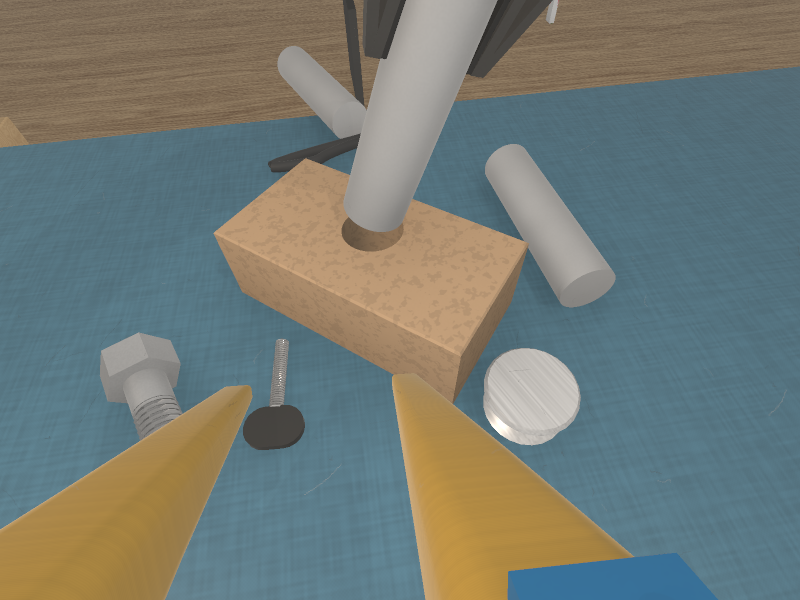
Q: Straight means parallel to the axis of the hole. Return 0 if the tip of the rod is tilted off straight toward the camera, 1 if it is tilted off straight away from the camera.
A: 1
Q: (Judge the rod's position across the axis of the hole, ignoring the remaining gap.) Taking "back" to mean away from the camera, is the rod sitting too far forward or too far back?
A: too far back
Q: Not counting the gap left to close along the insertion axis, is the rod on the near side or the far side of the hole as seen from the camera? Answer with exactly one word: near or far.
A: far
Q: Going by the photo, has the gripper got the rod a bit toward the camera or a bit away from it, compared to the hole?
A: A bit away from the camera, 5.4 mm.
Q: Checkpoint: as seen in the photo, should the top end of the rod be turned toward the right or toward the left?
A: left
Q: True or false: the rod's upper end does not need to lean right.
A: true
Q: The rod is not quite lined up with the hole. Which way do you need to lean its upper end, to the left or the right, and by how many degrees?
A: To the left, 18°
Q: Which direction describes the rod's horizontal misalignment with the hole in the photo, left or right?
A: Right
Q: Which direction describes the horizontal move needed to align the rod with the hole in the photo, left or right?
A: Left
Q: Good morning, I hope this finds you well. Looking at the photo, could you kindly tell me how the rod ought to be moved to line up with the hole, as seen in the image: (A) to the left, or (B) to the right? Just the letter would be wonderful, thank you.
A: A
